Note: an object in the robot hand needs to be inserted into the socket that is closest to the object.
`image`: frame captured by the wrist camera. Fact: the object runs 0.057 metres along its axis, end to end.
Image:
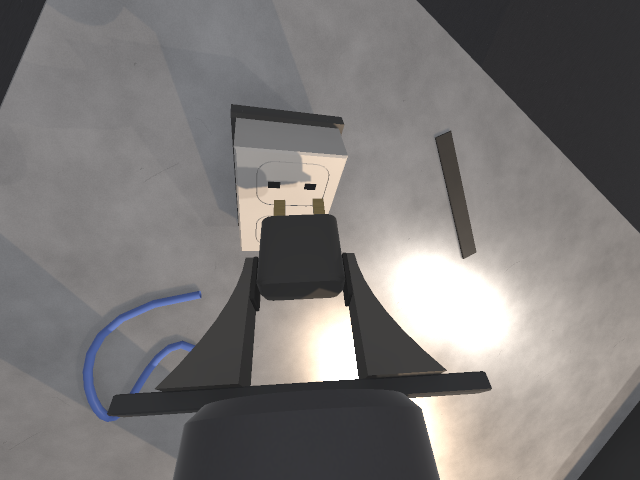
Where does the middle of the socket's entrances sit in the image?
(292, 185)

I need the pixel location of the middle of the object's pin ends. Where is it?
(298, 201)

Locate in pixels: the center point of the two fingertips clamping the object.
(300, 262)

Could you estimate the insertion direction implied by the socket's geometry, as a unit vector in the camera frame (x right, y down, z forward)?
[-0.13, -0.80, 0.59]

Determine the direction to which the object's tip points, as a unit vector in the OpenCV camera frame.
[-0.06, -0.79, 0.61]

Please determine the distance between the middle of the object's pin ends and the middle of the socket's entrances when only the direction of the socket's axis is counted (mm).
12.4 mm

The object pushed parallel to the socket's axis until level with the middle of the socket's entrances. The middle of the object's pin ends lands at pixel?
(296, 186)

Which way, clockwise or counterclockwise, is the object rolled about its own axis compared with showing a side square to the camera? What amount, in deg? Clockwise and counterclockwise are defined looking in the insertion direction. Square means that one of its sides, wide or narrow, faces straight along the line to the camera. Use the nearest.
Counterclockwise, 1 degree

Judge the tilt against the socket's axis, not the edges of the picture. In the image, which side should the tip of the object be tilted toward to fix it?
Left

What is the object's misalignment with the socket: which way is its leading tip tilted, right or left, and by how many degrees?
Right, 4 degrees

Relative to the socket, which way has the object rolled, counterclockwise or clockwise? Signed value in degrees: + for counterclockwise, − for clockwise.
10

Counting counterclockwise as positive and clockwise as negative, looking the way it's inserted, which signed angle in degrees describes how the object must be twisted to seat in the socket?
-10°

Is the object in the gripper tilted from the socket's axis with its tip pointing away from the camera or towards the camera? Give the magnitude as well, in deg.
Away, 1 degree
